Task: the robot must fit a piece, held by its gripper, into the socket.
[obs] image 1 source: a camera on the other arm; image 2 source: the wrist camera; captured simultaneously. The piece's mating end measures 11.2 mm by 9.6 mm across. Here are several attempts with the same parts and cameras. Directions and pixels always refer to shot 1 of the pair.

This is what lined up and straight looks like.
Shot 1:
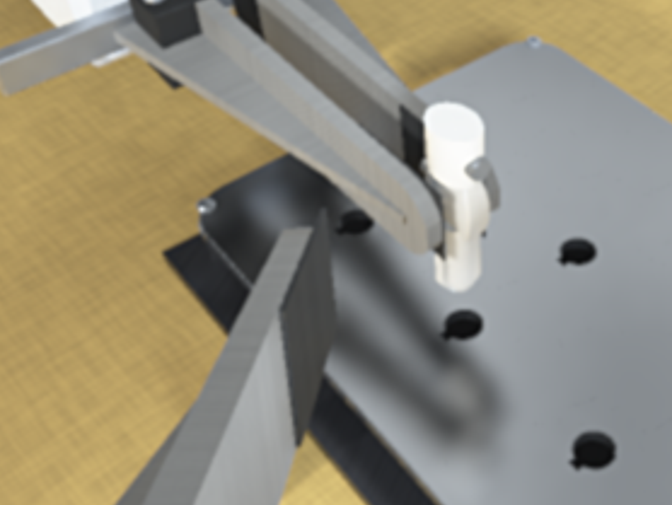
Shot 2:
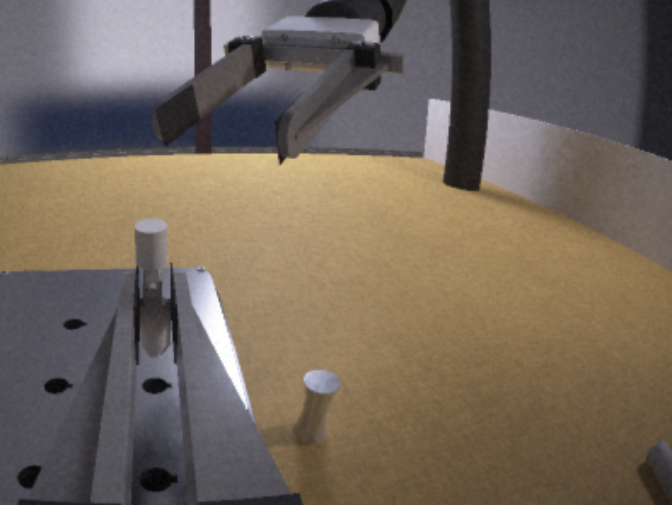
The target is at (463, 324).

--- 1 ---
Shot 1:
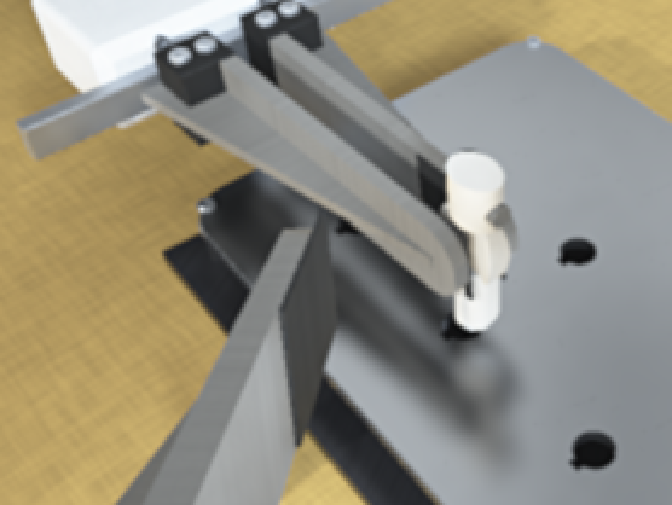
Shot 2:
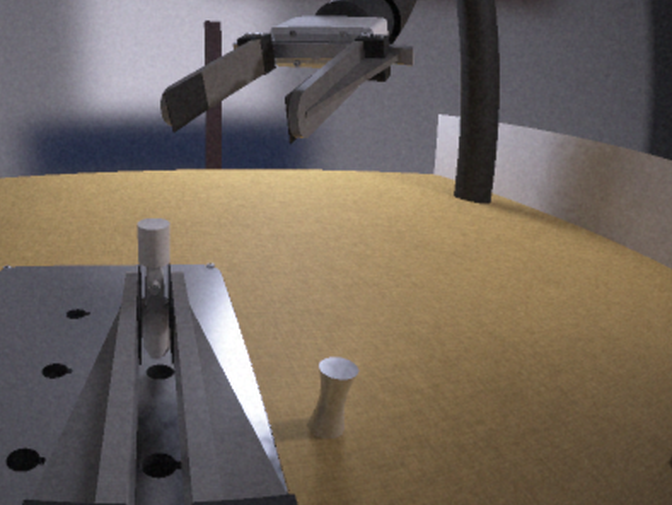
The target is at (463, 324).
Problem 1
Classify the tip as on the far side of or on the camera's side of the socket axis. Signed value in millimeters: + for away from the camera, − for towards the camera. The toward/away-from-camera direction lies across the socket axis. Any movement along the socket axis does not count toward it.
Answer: -3.1
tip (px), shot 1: (480, 323)

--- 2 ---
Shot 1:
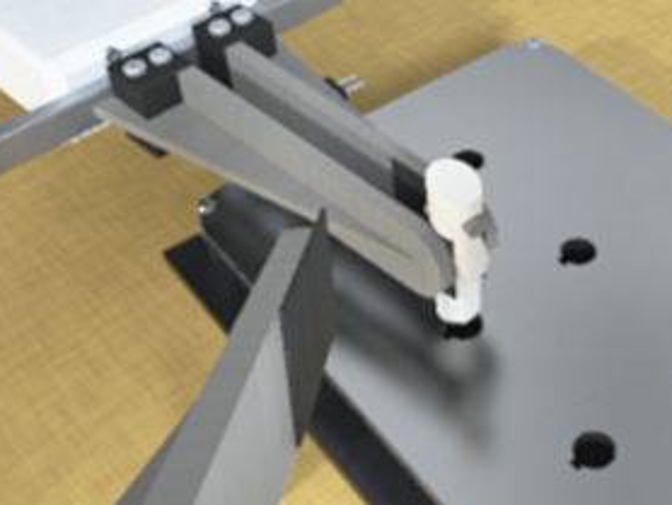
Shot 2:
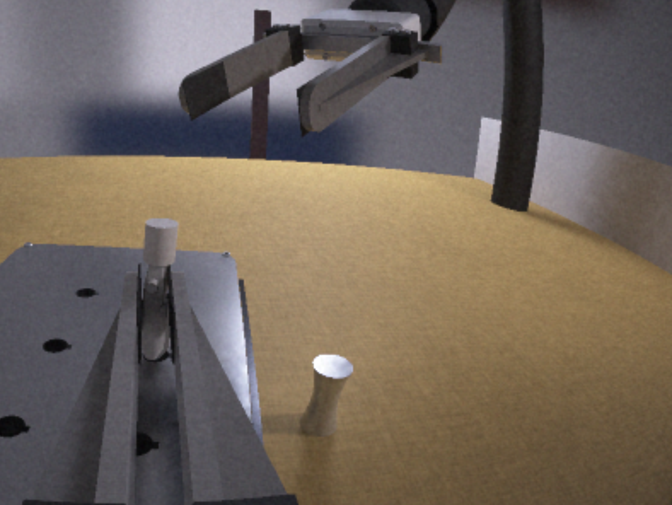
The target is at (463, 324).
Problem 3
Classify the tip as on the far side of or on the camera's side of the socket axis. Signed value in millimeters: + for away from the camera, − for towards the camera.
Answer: 2.7
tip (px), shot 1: (462, 315)

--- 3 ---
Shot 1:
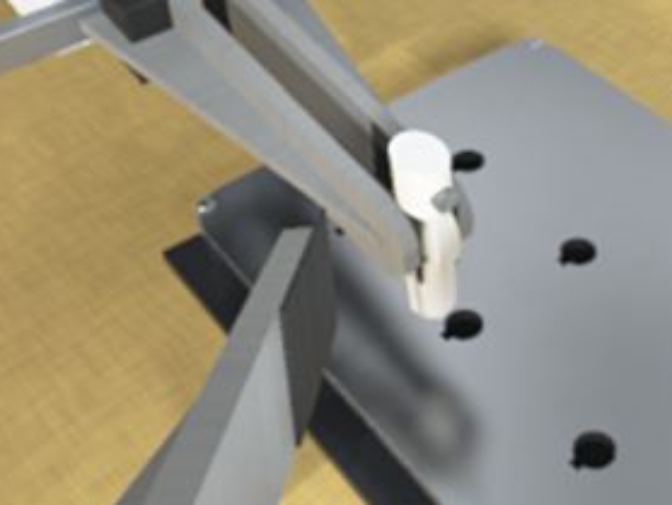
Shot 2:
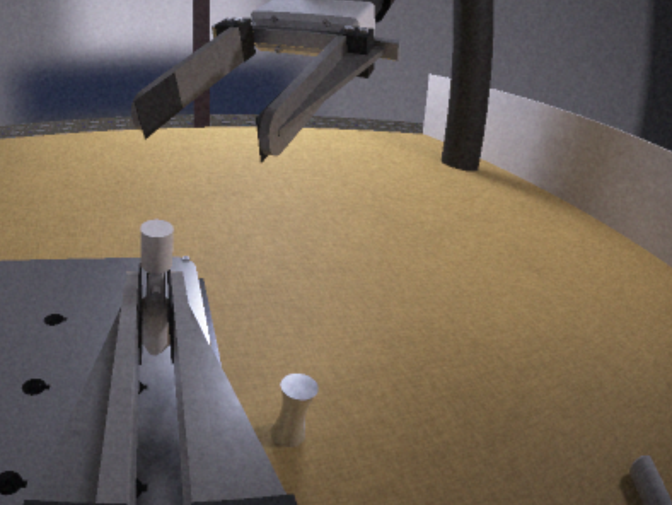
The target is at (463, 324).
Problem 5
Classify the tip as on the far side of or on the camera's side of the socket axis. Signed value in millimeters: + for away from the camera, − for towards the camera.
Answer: -8.2
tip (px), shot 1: (438, 311)

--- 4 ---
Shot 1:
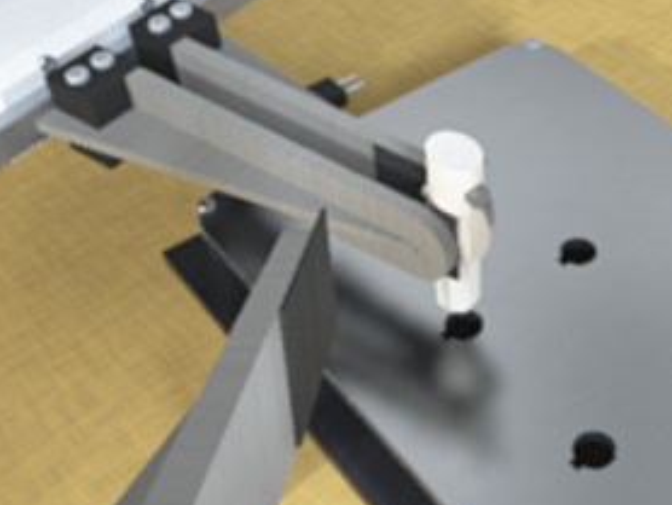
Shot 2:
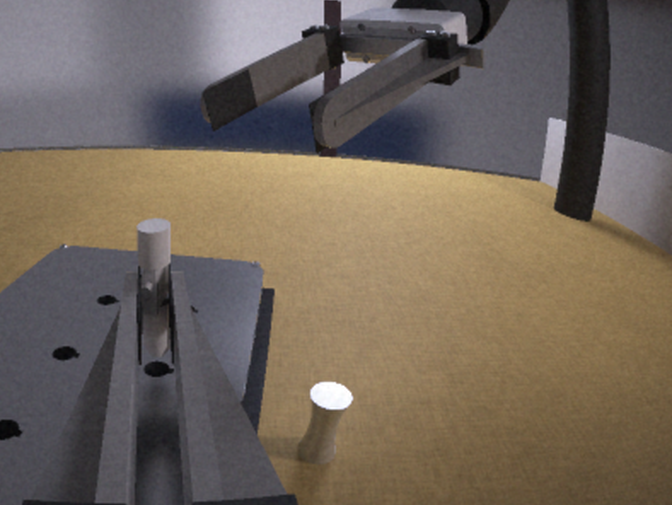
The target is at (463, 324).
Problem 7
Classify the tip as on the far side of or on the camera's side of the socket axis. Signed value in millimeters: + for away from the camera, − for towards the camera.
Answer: 0.2
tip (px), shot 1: (462, 305)

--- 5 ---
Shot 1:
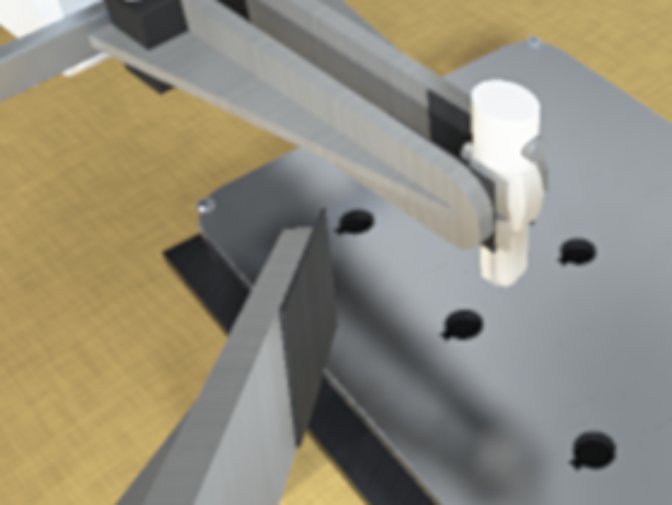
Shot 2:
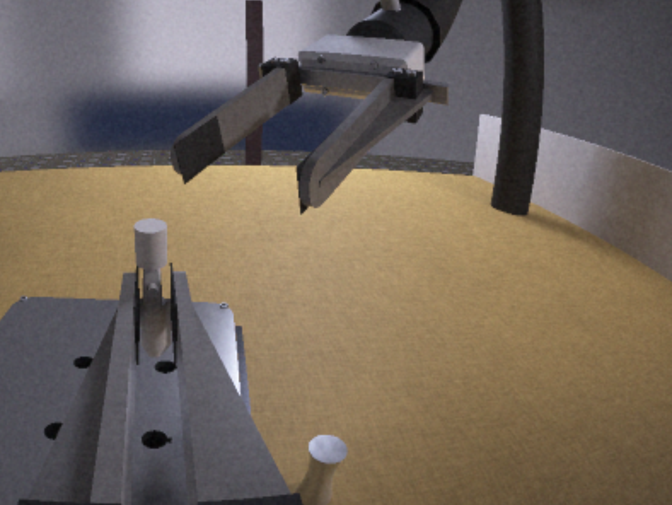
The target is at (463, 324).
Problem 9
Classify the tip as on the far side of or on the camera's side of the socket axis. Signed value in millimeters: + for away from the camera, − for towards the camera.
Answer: -11.7
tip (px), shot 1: (505, 278)
